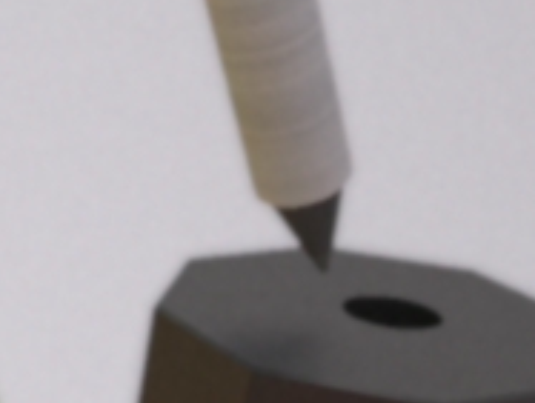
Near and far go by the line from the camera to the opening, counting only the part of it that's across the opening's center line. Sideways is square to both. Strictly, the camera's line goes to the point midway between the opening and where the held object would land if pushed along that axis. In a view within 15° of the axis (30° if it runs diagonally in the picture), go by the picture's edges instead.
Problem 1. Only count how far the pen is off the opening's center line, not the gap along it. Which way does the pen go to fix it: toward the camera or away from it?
Away from the camera, 7.3 mm.
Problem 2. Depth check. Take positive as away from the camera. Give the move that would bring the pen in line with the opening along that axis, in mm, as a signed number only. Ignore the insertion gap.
+7.3
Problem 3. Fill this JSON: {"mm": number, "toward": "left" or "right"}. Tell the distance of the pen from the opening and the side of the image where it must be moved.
{"mm": 6.9, "toward": "right"}
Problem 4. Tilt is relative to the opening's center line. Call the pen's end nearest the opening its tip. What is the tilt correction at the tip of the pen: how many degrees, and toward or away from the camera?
21° toward the camera
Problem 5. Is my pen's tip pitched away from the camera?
Yes.
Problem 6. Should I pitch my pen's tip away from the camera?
No.
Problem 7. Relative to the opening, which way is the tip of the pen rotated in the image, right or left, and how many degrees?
Right, 18 degrees
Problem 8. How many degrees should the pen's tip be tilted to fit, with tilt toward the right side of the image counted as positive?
-18°
